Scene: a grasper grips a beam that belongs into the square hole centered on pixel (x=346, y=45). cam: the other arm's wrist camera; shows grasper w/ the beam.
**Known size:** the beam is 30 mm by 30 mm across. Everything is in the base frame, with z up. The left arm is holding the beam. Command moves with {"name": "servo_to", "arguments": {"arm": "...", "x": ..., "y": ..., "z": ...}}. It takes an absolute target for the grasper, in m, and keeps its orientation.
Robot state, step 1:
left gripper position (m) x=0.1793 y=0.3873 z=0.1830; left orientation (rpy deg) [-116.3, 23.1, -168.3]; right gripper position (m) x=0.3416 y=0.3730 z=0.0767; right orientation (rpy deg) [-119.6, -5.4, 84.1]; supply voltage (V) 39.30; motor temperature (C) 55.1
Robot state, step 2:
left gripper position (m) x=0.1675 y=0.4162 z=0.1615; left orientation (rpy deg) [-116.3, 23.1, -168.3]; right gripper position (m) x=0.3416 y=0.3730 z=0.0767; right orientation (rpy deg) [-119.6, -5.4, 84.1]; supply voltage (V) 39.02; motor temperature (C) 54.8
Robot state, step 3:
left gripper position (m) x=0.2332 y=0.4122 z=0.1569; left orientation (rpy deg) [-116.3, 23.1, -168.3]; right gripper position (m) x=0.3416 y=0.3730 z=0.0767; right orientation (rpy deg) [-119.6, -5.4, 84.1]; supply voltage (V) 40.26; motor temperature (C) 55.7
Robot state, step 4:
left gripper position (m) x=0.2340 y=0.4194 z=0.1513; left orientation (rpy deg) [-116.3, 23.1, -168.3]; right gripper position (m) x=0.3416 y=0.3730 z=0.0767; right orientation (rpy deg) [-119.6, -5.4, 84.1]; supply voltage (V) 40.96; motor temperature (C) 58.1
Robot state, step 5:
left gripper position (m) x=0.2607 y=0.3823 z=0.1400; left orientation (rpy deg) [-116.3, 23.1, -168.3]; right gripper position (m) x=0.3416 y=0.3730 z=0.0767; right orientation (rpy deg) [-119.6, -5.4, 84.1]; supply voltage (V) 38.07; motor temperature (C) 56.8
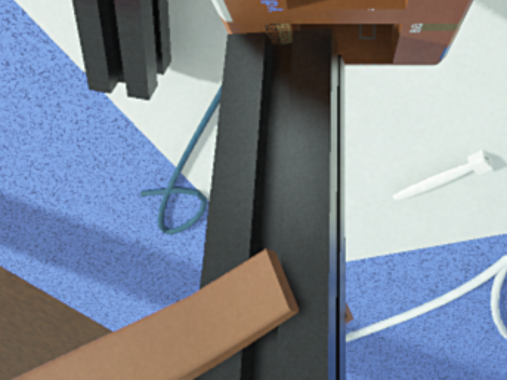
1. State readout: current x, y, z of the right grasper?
x=0.3416 y=0.3730 z=0.0767
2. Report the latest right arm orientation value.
[-119.6, -5.4, 84.1]
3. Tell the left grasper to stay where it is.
{"name": "servo_to", "arguments": {"arm": "left", "x": 0.2607, "y": 0.3823, "z": 0.1400}}
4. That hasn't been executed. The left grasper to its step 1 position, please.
{"name": "servo_to", "arguments": {"arm": "left", "x": 0.1793, "y": 0.3873, "z": 0.1830}}
